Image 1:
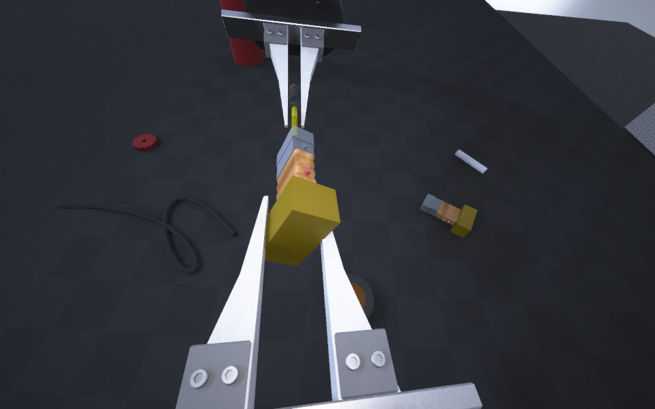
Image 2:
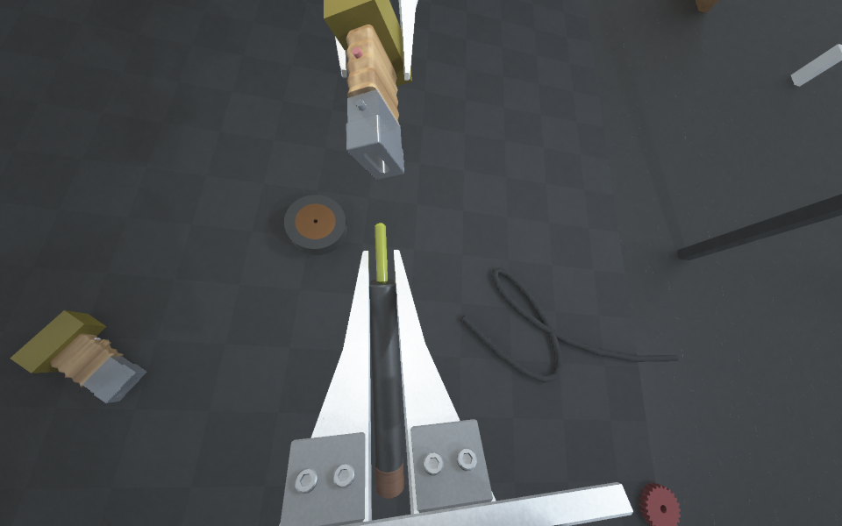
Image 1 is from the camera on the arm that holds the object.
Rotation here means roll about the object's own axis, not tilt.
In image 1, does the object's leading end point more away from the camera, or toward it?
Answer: Away
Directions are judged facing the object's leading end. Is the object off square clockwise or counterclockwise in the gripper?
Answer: Counterclockwise
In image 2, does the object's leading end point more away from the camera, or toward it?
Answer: Toward
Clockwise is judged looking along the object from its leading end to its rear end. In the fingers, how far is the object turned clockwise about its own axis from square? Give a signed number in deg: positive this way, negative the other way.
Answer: -24.2
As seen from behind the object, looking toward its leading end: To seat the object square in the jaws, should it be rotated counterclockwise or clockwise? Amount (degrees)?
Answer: Counterclockwise, 24.2°
